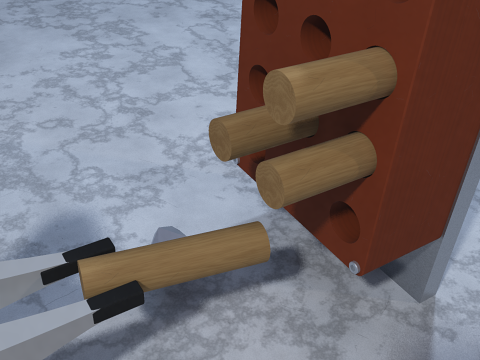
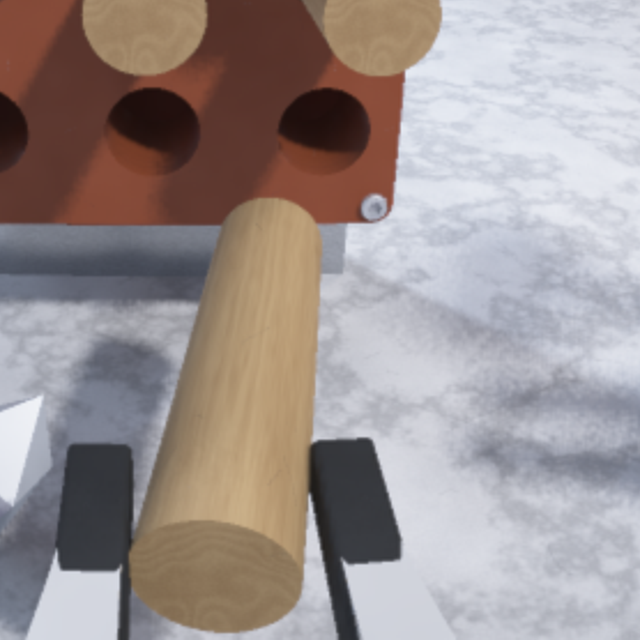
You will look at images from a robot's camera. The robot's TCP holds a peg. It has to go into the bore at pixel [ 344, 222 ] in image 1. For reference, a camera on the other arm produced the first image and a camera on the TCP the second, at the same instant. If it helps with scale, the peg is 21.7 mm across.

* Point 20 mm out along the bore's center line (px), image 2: [338, 164]
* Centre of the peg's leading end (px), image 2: [269, 244]
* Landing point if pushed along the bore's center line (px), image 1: [321, 217]

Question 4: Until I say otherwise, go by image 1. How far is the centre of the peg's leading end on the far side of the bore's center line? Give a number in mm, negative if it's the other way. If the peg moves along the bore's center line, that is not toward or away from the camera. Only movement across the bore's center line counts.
18.2

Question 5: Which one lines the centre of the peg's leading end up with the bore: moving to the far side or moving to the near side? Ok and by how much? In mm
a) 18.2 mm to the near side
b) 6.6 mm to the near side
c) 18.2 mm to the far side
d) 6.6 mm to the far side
a
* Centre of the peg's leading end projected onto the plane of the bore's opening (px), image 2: [253, 167]
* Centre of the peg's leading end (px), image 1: [261, 241]
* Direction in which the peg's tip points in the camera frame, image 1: [0.92, -0.17, 0.35]

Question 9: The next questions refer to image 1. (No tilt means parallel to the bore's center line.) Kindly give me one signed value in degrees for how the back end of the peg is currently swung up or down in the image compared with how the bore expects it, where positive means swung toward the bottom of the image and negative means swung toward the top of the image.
-8°

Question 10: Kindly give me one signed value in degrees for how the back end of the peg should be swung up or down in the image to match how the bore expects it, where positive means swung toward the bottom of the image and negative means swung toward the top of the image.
+8°
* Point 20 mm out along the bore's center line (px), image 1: [314, 234]
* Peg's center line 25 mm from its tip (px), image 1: [216, 252]

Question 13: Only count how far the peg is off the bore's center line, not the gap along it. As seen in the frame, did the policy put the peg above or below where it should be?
Above
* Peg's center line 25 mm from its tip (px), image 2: [259, 307]
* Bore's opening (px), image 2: [324, 132]

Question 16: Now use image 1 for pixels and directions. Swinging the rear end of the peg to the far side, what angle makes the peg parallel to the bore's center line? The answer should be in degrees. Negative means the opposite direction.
-6

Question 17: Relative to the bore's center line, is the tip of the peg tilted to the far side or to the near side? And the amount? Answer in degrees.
6° to the near side
